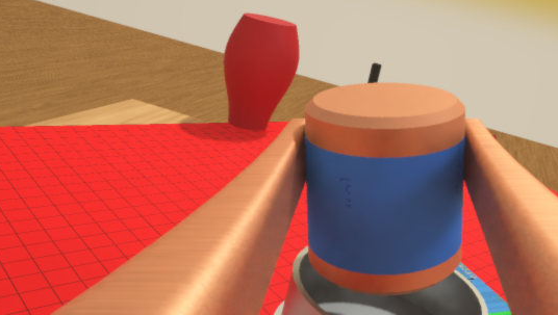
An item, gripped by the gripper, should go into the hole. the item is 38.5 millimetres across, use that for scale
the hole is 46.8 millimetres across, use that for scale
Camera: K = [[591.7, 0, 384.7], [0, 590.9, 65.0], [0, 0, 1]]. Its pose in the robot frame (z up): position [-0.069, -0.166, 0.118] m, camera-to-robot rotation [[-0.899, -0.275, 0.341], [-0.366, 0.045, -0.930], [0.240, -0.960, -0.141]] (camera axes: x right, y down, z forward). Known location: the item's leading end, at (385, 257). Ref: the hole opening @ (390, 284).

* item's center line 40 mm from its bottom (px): (385, 104)
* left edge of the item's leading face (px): (319, 252)
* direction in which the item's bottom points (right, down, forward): [0.00, 0.98, 0.18]
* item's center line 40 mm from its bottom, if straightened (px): (424, 107)
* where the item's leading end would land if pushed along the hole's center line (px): (379, 277)
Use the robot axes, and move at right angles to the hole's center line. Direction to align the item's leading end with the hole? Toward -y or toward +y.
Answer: +y
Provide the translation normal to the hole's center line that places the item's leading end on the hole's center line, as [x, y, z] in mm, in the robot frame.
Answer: [-3.7, 1.4, 0.0]
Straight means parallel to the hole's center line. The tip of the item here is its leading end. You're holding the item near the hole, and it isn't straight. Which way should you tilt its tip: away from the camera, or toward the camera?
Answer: toward
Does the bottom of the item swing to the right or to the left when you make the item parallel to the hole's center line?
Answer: left
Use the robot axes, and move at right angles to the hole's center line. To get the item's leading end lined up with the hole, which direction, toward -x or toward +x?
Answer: -x
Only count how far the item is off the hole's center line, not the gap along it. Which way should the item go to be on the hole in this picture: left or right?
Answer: right
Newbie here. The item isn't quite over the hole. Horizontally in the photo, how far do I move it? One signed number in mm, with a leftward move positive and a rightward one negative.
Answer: -3.2 mm
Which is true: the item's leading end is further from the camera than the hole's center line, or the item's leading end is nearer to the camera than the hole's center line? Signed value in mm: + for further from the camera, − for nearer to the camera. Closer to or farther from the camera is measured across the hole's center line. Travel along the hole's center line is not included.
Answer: 2.2
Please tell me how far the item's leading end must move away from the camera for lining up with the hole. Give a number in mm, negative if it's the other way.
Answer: -2.2
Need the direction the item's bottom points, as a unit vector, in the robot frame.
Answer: [-0.21, -0.13, -0.97]
